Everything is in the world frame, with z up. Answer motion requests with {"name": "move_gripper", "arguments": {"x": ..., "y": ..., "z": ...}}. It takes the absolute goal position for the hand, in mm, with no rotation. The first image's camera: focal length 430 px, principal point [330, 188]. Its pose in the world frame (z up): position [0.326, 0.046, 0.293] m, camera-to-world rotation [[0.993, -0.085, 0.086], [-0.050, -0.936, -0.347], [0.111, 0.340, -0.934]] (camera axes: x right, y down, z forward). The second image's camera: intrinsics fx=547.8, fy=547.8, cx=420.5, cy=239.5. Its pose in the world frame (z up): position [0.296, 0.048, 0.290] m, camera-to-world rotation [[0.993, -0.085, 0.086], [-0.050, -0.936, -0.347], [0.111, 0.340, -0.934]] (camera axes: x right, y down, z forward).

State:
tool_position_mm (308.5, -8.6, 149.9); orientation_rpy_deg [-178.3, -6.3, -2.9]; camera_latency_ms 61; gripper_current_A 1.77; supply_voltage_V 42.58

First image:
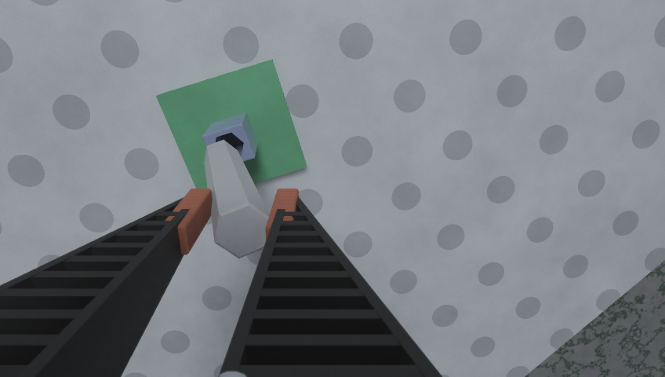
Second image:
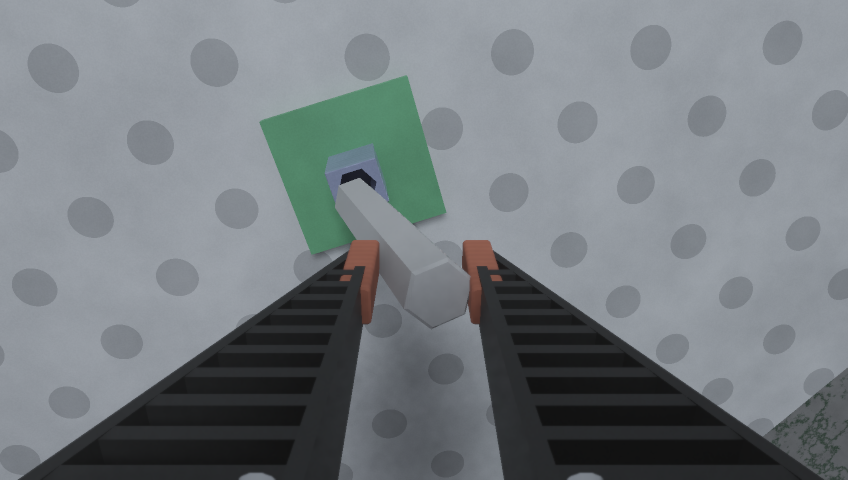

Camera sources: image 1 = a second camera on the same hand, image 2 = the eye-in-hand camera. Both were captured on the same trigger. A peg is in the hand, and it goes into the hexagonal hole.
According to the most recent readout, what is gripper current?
1.77 A
